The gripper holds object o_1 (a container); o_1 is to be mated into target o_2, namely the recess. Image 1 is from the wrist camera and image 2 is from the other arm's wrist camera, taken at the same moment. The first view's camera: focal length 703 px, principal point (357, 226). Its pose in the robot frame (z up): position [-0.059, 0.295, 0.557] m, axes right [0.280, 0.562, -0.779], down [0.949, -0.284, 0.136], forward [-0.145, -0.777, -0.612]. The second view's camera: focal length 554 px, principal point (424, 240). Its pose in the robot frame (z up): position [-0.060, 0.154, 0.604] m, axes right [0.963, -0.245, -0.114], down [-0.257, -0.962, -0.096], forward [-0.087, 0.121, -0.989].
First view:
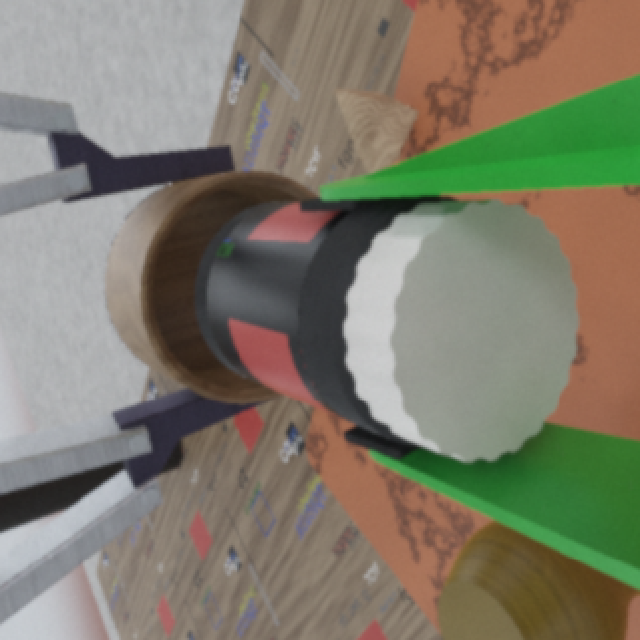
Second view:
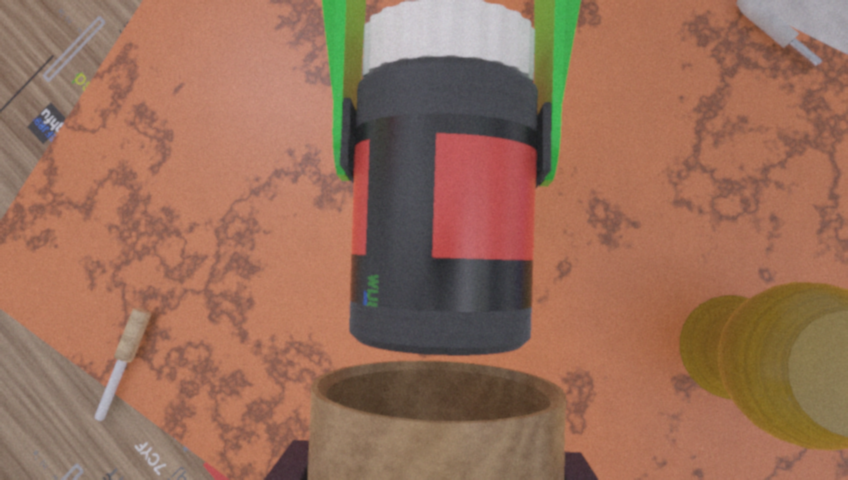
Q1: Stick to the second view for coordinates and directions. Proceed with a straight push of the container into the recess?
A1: Yes. It's lined up and straight, so slide it straight in.
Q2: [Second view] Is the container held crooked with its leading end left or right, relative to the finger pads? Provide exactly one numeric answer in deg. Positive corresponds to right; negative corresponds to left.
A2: 0.0
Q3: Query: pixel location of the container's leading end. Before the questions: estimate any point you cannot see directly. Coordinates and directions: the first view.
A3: (276, 290)
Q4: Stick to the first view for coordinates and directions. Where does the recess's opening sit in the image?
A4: (256, 286)
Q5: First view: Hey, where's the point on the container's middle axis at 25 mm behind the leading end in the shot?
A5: (330, 300)
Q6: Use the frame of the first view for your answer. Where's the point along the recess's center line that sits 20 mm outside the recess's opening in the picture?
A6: (294, 293)
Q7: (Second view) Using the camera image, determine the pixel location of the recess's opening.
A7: (437, 384)
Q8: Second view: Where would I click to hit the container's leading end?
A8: (439, 340)
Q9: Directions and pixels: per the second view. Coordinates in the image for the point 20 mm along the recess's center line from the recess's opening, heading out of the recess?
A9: (440, 301)
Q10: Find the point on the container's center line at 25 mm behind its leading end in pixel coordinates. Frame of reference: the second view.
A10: (442, 236)
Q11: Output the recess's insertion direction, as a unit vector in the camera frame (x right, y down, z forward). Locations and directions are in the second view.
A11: [-0.03, 1.00, -0.02]
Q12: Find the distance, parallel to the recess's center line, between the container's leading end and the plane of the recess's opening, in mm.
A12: 10.7 mm
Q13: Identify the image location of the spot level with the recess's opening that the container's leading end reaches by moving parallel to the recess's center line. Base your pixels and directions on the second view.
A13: (437, 384)
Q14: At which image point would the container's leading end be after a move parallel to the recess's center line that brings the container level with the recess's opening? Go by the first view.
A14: (256, 286)
